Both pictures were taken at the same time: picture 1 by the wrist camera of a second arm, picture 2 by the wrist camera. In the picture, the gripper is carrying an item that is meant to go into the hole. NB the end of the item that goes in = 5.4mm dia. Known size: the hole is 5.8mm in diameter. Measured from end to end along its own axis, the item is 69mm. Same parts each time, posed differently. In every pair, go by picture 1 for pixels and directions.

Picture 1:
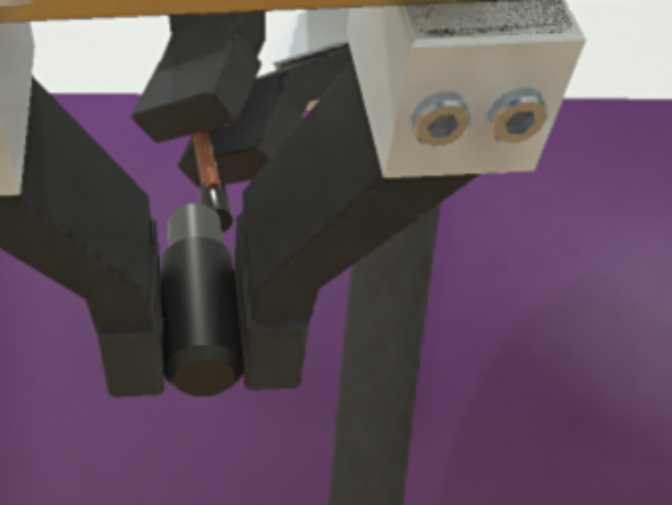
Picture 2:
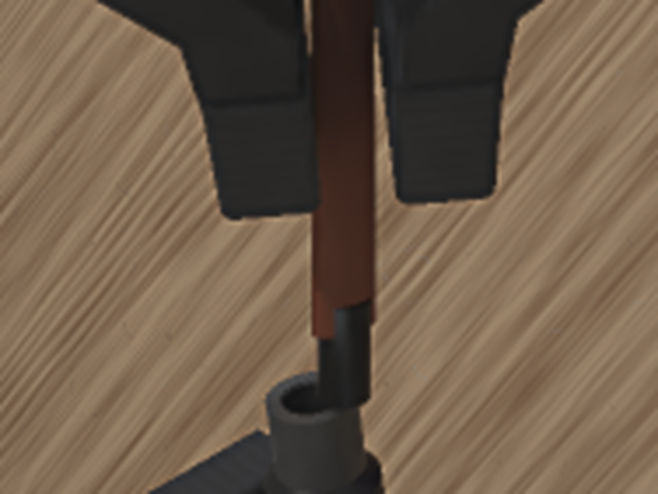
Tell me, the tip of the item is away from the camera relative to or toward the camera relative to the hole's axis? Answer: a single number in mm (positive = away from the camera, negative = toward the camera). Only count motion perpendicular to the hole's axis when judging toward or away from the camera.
1
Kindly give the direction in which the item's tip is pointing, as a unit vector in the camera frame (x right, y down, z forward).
[0.09, 0.69, -0.72]
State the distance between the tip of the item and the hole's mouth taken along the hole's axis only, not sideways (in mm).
2 mm

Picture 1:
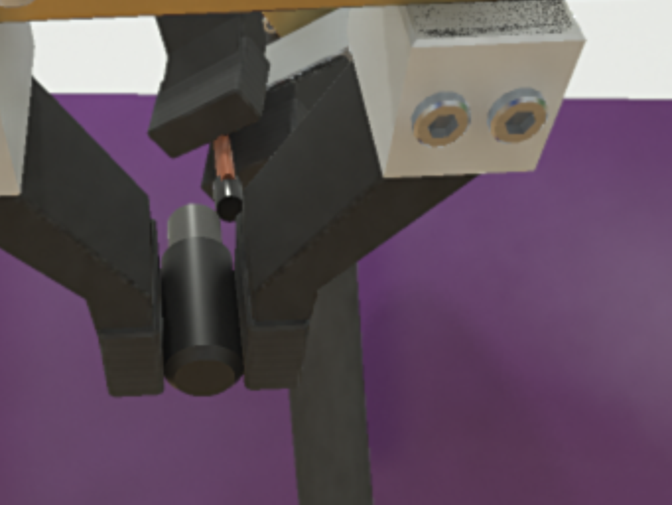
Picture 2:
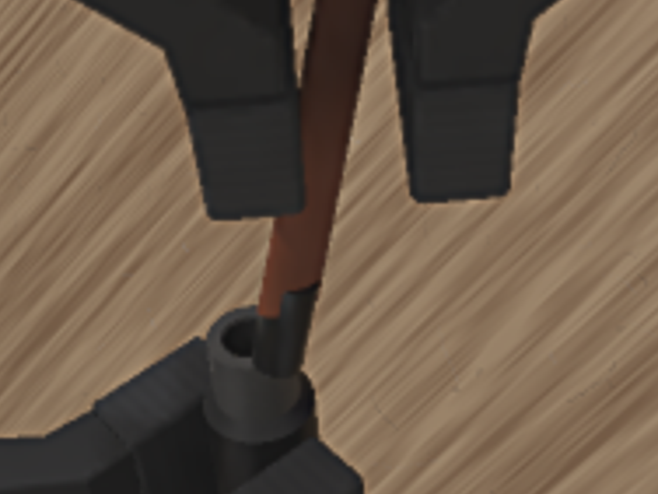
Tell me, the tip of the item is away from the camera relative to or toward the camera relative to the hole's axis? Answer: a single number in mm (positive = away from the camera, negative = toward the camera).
-1
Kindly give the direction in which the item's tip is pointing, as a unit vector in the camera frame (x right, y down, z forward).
[0.02, 0.60, -0.80]
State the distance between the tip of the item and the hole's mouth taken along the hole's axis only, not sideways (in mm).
2 mm

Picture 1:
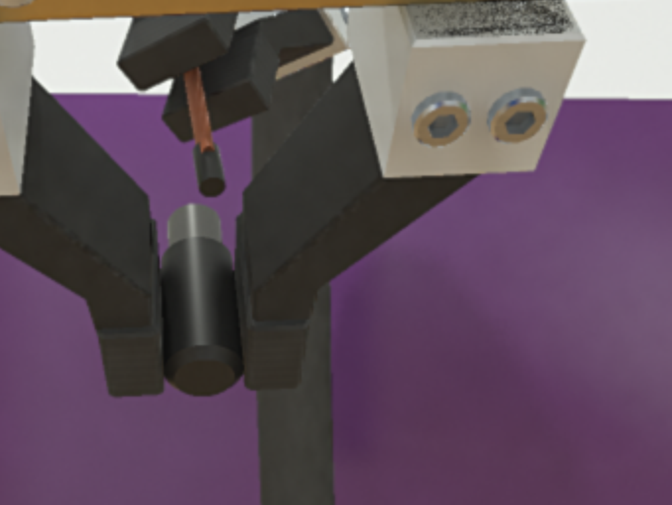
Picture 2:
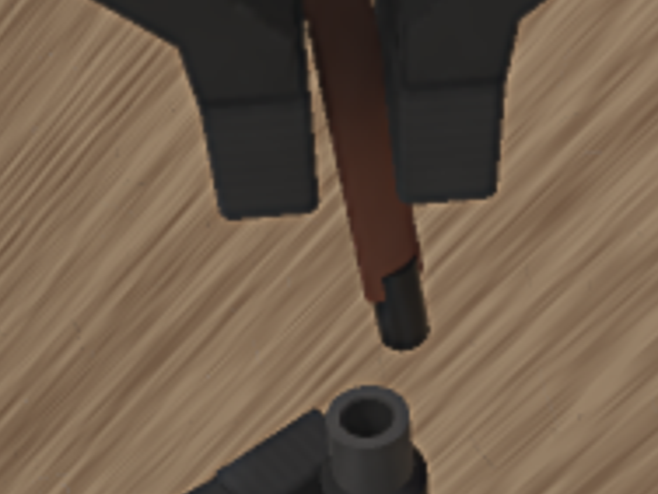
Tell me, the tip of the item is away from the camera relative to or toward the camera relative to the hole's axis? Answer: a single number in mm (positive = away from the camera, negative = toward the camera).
3
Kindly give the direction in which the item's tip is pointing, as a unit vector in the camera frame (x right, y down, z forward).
[0.12, 0.83, -0.55]
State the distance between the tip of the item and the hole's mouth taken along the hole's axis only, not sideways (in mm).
14 mm
